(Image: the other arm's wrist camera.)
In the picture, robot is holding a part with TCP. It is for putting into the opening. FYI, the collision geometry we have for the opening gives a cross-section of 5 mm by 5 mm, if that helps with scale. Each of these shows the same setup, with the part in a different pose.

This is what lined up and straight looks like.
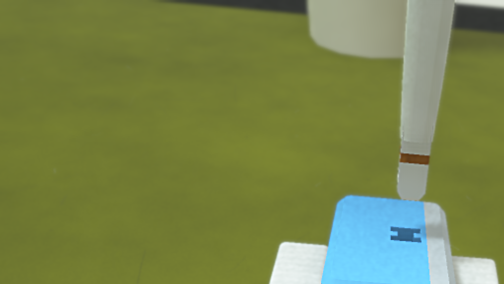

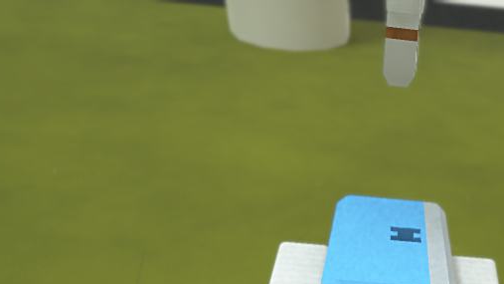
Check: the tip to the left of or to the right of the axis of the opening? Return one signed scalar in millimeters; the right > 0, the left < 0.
-3.3

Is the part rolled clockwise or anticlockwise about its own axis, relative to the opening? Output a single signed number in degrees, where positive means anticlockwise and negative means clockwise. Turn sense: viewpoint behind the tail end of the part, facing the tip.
-6

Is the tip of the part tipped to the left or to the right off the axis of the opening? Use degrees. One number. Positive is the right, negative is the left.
1

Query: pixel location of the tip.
(398, 84)

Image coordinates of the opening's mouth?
(405, 234)

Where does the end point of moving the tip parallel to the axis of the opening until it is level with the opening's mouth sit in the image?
(385, 232)

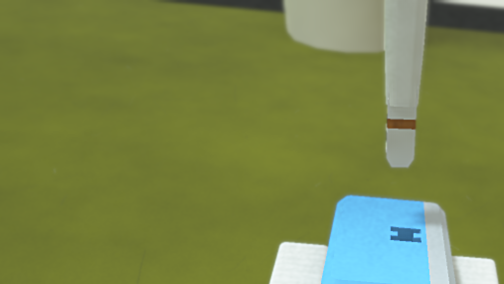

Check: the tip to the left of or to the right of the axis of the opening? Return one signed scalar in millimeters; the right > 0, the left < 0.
-2.2

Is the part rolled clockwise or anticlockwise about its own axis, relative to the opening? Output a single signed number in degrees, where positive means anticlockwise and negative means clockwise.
2

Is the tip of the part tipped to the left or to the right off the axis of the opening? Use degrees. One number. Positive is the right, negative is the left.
3

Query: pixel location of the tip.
(399, 164)

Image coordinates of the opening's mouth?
(405, 234)

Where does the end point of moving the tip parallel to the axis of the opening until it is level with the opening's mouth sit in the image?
(393, 222)

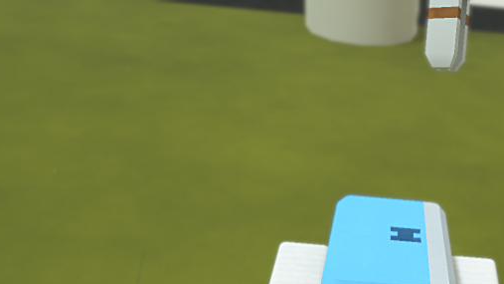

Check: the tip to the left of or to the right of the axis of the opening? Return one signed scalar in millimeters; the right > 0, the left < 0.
2.9

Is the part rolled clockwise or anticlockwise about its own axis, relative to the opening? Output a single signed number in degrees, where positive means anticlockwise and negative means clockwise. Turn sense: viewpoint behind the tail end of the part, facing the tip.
-28

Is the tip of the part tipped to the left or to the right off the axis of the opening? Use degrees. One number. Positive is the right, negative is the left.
2

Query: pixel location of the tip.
(444, 69)

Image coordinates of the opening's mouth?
(405, 234)

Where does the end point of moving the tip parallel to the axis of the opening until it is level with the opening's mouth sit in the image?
(423, 236)

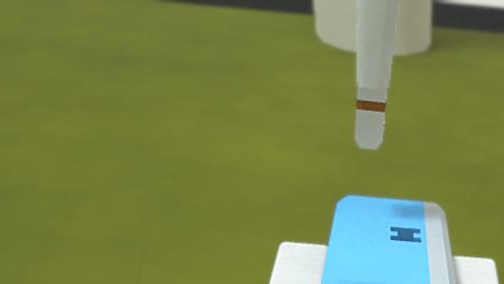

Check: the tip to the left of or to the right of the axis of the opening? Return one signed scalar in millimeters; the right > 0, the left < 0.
-7.2

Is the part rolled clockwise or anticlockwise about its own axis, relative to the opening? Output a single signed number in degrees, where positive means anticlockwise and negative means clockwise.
-2

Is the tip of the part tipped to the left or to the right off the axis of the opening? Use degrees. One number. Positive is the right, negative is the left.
0

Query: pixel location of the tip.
(368, 146)

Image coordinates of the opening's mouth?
(405, 234)

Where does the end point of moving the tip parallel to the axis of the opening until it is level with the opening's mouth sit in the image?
(363, 215)

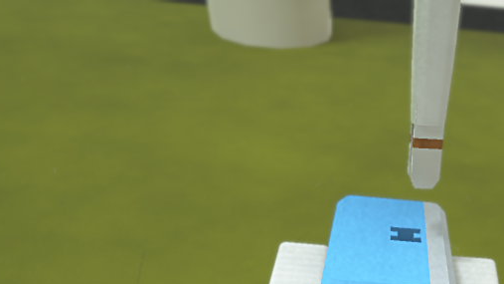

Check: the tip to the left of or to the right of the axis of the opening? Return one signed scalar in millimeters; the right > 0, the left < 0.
1.8

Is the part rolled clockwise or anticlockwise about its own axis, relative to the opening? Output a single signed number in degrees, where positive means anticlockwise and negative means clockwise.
6

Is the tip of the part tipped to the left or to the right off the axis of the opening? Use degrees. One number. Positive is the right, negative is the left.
2

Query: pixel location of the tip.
(422, 186)

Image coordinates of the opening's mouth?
(405, 234)

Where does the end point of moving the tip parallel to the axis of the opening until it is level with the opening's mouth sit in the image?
(416, 234)

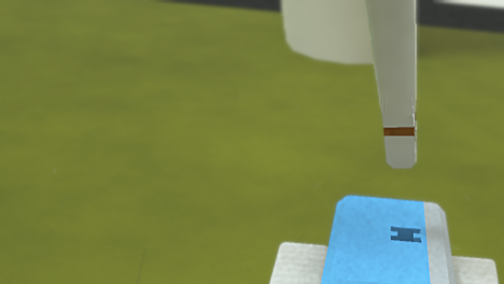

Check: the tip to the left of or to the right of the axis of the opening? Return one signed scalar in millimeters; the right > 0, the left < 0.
-1.6

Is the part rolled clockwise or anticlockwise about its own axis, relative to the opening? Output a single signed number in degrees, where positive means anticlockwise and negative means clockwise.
-4

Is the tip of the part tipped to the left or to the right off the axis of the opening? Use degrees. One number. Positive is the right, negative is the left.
8

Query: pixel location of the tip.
(402, 162)

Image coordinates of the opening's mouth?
(405, 234)

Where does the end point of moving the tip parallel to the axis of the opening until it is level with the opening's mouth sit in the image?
(395, 233)

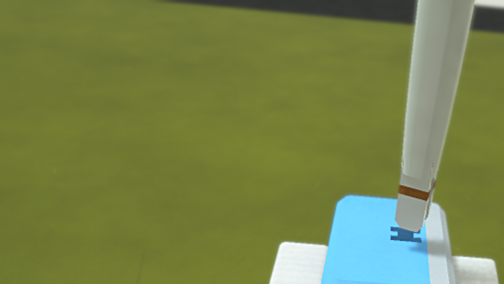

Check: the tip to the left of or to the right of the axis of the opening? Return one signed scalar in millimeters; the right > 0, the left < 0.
0.6

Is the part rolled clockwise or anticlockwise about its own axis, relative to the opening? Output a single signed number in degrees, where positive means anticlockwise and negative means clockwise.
-17

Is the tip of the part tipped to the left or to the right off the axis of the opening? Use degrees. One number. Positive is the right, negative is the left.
-2

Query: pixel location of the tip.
(410, 225)

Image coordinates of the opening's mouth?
(405, 234)

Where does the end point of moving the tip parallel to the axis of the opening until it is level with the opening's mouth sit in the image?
(408, 247)
